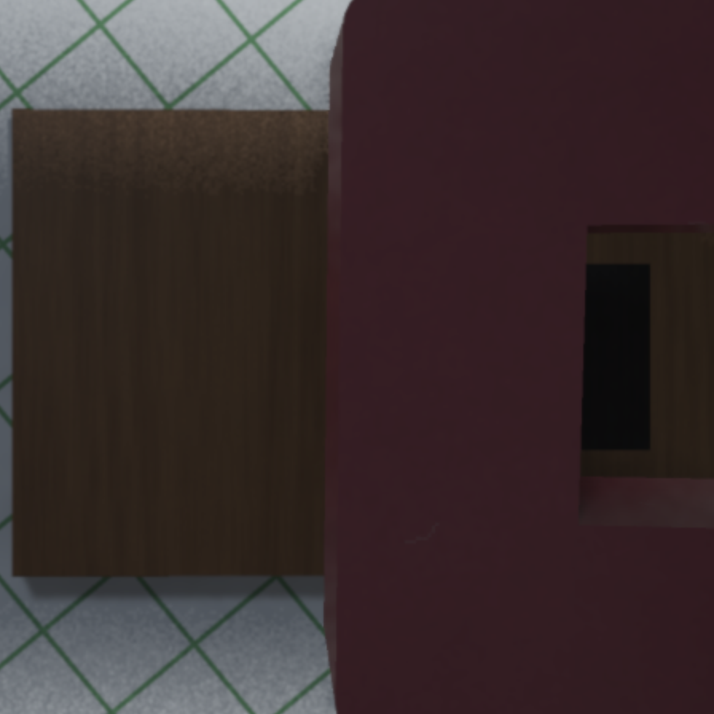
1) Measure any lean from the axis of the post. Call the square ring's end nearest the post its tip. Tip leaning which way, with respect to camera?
Away from the camera.
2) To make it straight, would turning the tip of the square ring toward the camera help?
Yes
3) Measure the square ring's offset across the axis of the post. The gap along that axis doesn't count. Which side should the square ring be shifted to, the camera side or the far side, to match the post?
The far side, 2.3 mm.
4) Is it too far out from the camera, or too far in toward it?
Too far in toward the camera, 2.3 mm.
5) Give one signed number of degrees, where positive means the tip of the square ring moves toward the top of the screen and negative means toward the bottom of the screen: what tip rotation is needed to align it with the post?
-5
